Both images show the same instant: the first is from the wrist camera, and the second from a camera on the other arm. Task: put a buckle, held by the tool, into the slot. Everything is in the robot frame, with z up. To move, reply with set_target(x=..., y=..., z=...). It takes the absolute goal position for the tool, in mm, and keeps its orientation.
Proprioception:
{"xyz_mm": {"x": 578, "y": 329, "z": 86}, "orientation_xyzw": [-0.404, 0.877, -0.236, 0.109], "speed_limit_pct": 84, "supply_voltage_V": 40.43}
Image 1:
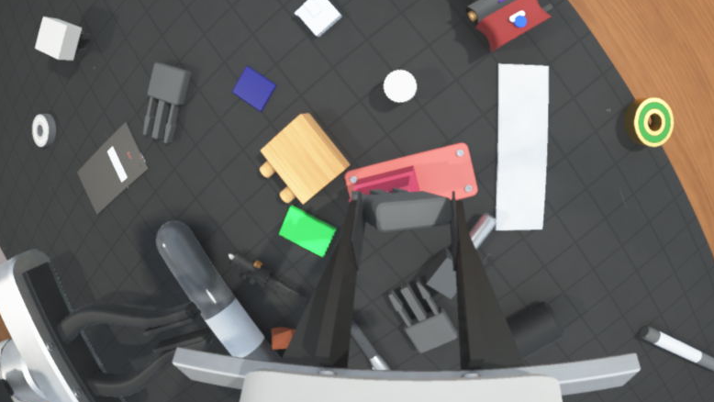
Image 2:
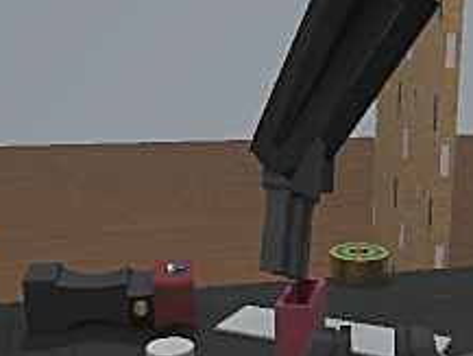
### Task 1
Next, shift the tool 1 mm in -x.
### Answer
set_target(x=577, y=329, z=86)

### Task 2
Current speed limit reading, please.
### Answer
84%
